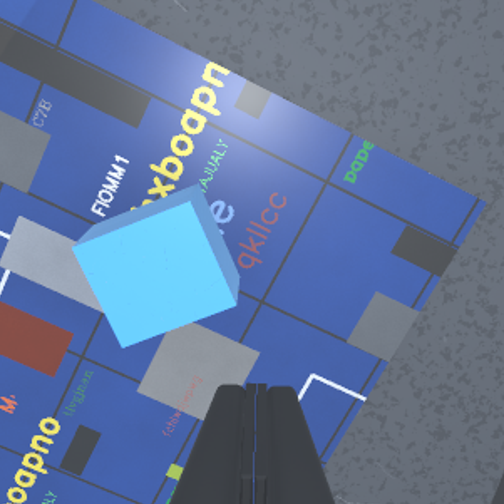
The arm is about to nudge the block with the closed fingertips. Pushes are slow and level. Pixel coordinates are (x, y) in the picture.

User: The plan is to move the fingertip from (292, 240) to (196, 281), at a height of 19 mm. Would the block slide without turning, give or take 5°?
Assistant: No.
